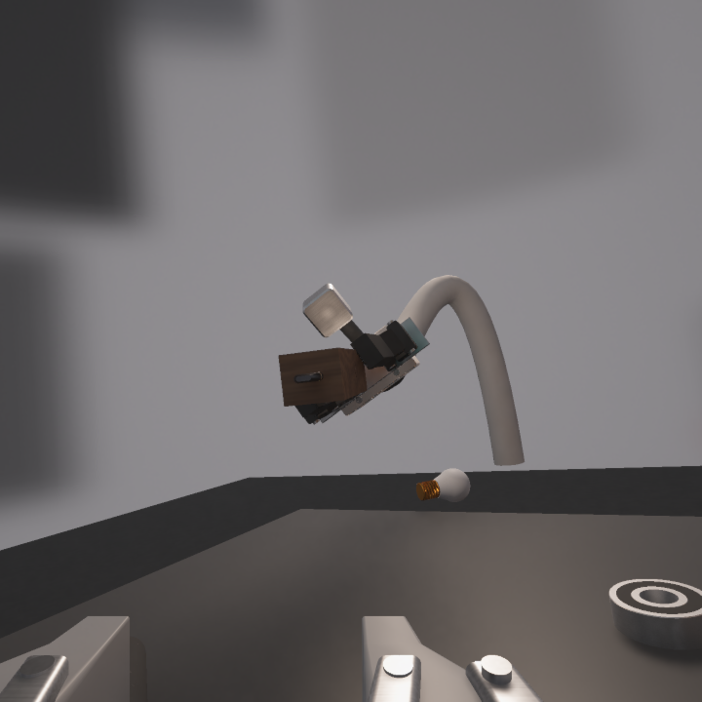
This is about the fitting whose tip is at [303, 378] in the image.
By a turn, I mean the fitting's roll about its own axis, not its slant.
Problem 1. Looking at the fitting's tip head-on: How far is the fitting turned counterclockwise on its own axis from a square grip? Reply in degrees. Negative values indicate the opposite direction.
-30

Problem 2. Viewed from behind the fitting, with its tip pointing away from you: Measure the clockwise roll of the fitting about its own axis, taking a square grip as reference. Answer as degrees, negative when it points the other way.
-30
